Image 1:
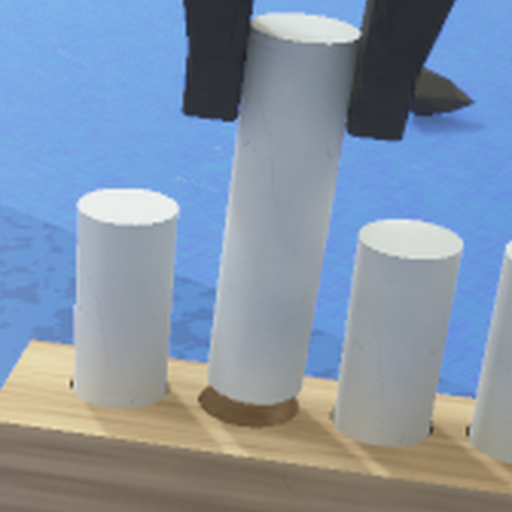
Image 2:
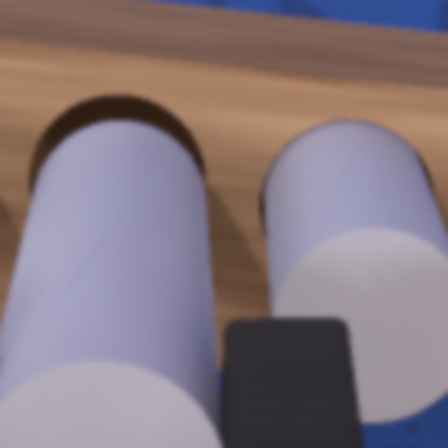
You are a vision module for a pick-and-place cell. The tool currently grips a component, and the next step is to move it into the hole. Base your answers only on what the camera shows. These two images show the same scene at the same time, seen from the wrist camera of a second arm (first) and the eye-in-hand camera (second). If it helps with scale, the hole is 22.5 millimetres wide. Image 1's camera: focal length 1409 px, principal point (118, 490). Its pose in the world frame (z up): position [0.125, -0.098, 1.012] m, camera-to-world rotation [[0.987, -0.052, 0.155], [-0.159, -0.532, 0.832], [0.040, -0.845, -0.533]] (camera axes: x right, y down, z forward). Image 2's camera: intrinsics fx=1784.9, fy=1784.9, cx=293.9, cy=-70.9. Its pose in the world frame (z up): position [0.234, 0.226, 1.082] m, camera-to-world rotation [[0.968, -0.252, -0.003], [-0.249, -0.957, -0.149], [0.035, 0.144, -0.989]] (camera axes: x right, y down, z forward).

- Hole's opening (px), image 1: (248, 402)
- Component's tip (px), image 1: (253, 384)
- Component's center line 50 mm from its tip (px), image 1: (285, 164)
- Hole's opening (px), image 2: (117, 180)
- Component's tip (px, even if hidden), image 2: (120, 202)
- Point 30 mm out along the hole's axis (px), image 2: (100, 258)
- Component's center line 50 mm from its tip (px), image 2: (107, 357)
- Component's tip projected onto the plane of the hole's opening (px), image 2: (122, 189)
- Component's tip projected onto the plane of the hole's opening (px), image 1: (251, 405)
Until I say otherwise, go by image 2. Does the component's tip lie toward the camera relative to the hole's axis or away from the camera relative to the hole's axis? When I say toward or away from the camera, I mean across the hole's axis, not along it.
Away
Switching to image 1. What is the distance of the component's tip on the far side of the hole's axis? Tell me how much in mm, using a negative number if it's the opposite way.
-1.2
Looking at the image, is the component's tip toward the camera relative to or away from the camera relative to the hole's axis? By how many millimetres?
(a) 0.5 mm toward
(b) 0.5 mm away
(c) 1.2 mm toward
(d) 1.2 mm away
c
